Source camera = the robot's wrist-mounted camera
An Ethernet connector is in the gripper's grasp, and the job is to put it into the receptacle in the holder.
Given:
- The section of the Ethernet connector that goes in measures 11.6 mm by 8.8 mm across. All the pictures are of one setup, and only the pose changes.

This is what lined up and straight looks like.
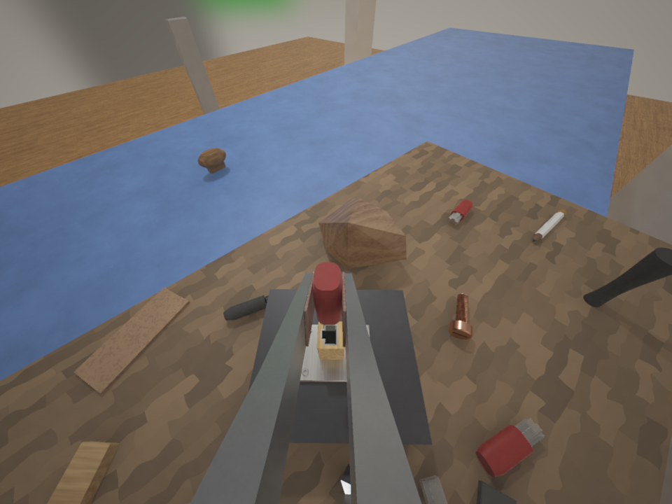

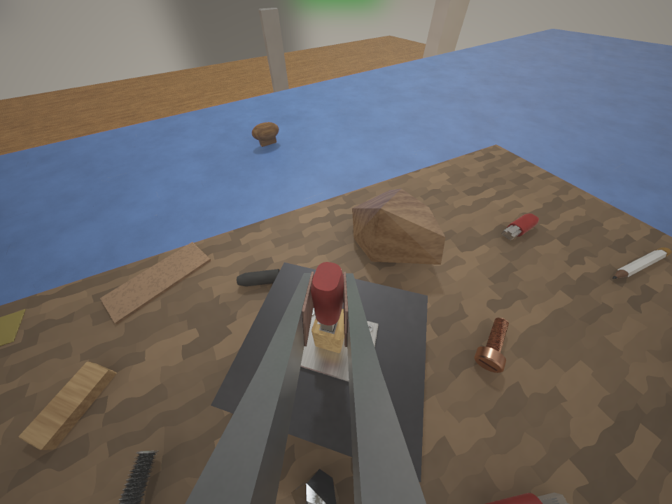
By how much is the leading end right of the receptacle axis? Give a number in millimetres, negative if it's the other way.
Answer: -0.2
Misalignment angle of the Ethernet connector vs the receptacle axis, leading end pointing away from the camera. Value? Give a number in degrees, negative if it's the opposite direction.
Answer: 0
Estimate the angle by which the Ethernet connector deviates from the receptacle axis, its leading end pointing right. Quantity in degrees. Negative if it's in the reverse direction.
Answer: 0
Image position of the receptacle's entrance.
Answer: [330, 320]
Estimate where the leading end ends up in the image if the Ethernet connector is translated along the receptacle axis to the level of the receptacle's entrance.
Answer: [329, 321]
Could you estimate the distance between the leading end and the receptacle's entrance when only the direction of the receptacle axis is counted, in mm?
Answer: 0.2

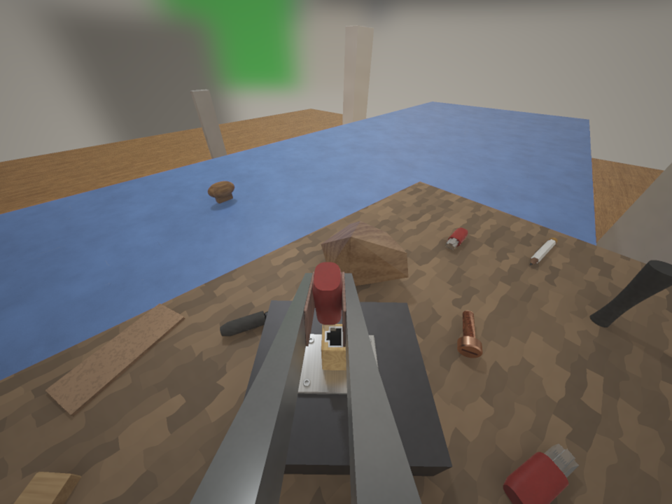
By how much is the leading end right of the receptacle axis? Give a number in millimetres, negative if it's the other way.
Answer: -3.7
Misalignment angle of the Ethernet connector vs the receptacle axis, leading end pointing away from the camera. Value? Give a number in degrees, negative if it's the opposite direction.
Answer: 11
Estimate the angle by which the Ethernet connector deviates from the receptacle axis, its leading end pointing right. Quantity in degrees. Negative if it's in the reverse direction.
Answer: 1
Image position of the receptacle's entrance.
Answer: [335, 336]
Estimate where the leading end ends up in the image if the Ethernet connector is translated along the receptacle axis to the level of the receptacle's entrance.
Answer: [329, 336]
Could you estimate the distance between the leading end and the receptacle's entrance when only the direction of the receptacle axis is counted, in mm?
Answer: 16.7

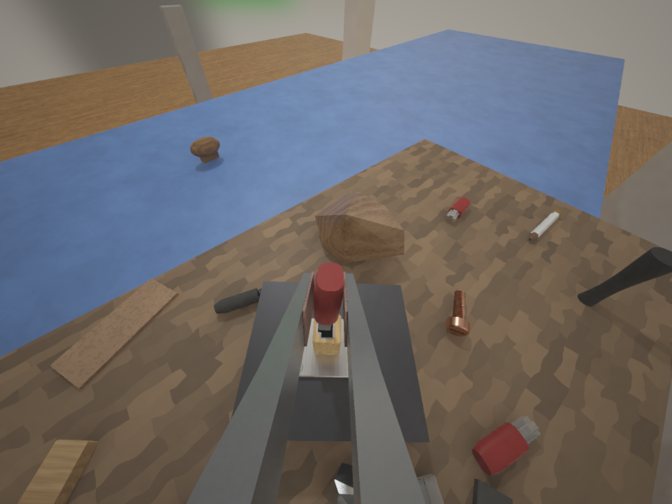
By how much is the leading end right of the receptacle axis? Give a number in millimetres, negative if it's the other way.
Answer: -1.4
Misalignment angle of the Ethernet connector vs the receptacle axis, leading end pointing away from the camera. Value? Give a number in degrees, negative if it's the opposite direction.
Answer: 0
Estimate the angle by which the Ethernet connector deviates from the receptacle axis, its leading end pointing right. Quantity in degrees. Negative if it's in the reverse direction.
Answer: -3
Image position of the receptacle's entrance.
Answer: [327, 328]
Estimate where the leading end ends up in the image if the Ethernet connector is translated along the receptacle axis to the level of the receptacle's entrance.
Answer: [325, 329]
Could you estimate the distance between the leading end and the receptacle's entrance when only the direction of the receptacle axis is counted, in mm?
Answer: 14.2
